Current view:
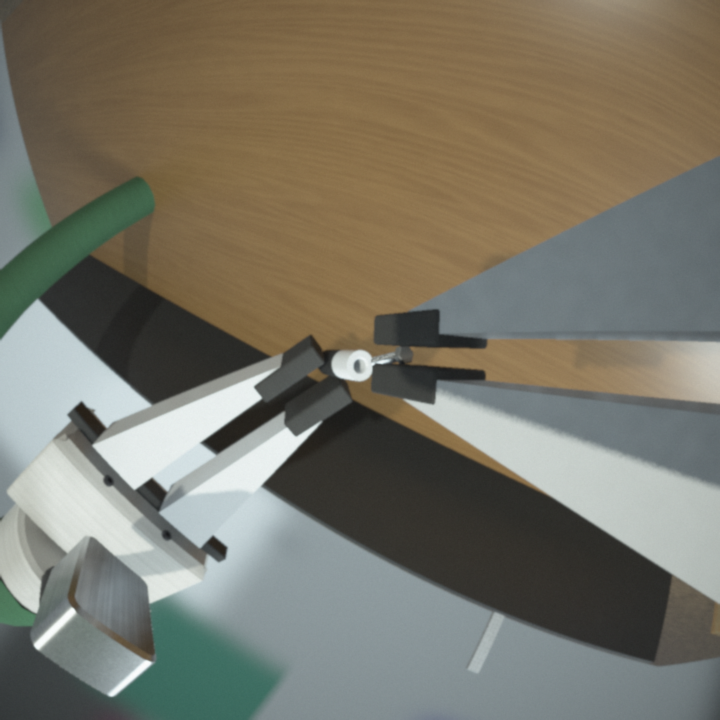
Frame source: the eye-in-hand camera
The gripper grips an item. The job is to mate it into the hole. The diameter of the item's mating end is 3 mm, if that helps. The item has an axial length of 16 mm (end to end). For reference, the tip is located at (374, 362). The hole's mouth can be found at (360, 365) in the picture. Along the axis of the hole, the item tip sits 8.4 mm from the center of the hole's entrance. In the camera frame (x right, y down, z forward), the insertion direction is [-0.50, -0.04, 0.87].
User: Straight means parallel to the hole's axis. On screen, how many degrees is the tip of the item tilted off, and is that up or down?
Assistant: 10°, down
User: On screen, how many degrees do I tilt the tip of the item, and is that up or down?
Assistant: 10°, up
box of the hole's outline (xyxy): [354, 358, 366, 372]
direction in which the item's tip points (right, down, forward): [-0.50, 0.13, 0.86]
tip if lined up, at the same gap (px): (374, 367)
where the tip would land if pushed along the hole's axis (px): (360, 361)
